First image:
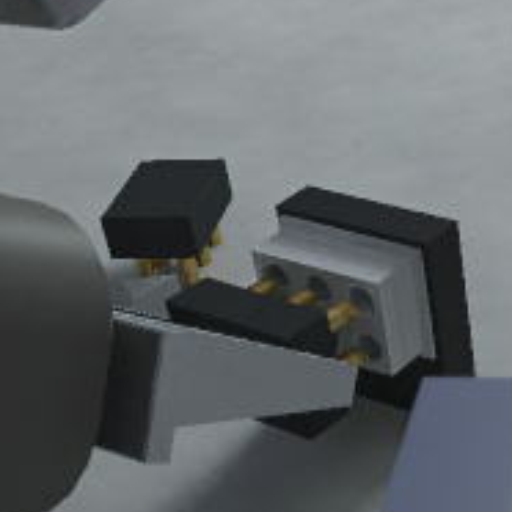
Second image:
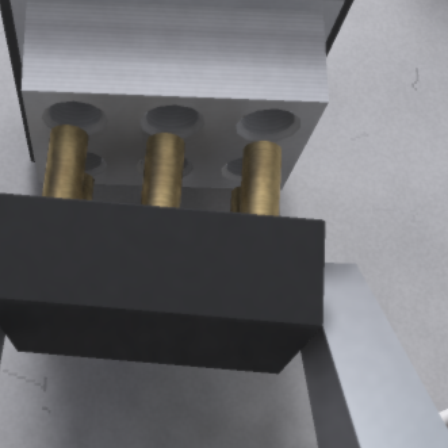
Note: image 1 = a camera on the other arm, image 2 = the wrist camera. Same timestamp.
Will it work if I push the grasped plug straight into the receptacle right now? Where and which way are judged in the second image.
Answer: Not yet. Tilt the grasped plug's rear end 4° right, pivoting on its leading end. Roll it 3° clockwise, as seen from its rear end. Shift the grasped plug 0.8 mm towards the camera. Then slide it straight in.
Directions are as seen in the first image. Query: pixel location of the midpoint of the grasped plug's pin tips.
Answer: (314, 320)
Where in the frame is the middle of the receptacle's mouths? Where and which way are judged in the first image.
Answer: (321, 313)
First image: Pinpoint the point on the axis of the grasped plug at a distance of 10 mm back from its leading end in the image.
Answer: (282, 340)
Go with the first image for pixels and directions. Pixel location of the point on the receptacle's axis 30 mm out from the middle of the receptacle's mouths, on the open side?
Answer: (232, 378)
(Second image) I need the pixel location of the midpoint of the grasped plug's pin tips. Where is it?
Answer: (164, 165)
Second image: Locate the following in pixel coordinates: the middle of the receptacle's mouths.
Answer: (168, 146)
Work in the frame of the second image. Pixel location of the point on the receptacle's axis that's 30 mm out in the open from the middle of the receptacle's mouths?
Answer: (168, 370)
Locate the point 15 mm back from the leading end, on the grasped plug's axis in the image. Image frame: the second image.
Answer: (154, 272)
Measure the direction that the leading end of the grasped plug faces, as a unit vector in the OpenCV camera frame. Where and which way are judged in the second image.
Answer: [0.09, -0.96, 0.26]
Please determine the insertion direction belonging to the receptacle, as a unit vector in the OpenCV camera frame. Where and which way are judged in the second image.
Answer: [0.01, -0.97, 0.26]
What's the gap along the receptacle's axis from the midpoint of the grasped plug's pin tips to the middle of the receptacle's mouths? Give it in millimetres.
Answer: 2.3 mm
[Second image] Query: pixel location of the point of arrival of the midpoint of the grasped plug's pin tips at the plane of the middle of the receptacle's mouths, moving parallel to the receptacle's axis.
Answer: (164, 149)
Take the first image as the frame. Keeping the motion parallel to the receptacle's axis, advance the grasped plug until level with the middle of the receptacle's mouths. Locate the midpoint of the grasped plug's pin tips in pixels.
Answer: (320, 316)
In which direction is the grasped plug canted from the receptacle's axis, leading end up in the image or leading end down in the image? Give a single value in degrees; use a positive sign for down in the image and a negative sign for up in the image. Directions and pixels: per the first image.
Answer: +3
